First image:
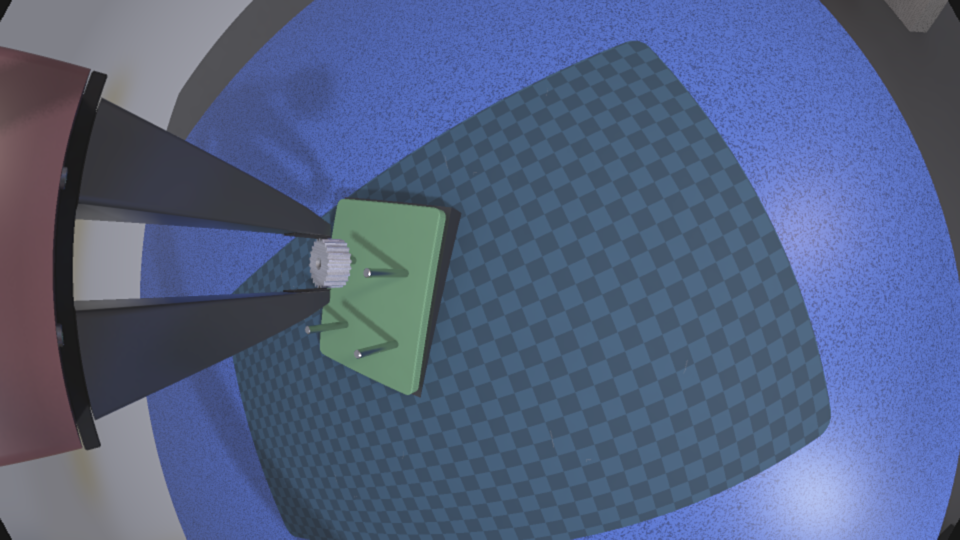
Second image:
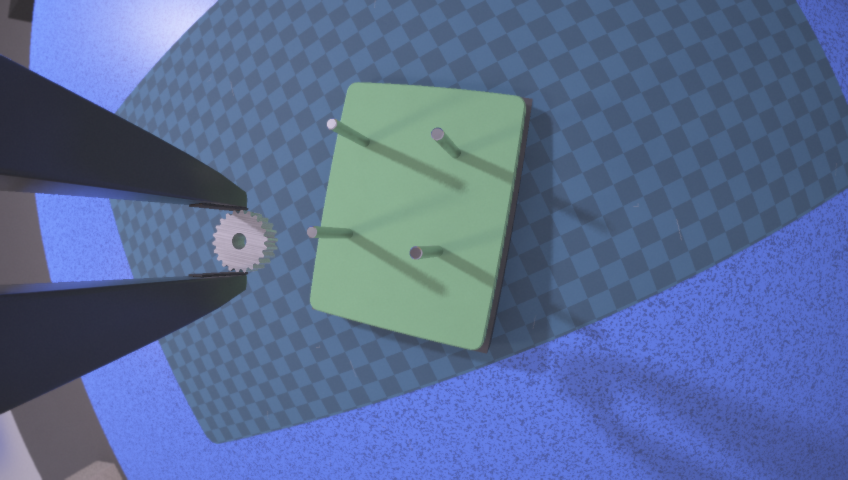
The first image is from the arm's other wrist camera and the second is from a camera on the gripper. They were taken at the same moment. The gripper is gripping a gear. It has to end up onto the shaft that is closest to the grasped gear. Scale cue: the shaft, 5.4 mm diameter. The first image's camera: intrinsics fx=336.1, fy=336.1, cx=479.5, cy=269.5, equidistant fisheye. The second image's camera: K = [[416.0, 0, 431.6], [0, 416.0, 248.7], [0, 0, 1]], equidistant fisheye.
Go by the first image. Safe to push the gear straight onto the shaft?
Not yet. Tilt the gear's tail end 15.4° to the near side, pivoting on its leading end. Shift the gear 4.5 mm toward the bottom of the picture and 10.0 mm to the far side. Then slide it straight on.
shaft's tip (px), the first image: [366, 272]
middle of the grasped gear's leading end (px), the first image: [340, 263]
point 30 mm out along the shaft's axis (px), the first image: [326, 272]
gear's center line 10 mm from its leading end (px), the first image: [321, 263]
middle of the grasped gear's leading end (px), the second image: [251, 241]
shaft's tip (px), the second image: [311, 231]
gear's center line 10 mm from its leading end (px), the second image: [240, 241]
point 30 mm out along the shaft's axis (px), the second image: [271, 230]
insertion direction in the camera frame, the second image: [0.25, -0.02, 0.97]
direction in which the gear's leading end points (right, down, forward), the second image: [-0.02, 0.01, 1.00]
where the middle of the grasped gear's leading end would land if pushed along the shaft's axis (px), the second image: [292, 241]
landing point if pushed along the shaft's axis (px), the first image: [379, 265]
